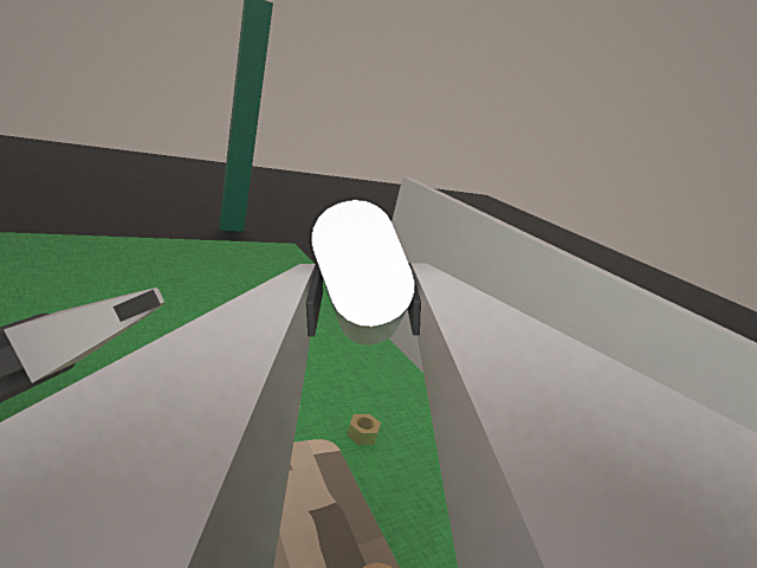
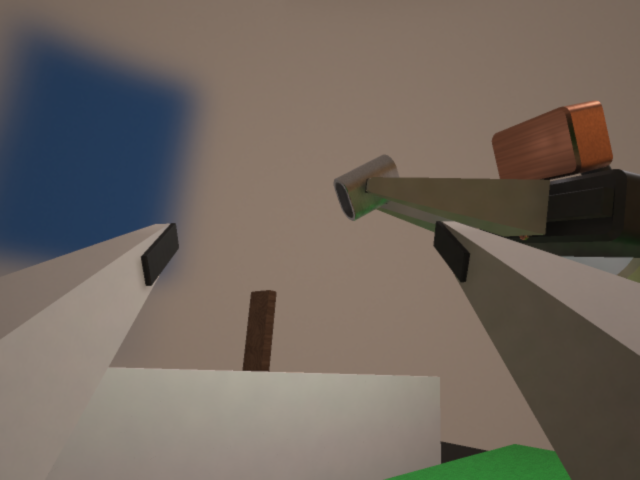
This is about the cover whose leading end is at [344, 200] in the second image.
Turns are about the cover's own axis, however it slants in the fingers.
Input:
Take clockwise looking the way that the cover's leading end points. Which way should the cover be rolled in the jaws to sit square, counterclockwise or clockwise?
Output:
Clockwise

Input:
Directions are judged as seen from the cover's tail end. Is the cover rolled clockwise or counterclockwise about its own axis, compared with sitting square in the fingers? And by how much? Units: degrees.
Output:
20° counterclockwise

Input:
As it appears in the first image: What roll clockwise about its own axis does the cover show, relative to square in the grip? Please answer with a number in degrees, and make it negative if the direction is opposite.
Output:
-20

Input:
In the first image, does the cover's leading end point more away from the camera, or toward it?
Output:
Away
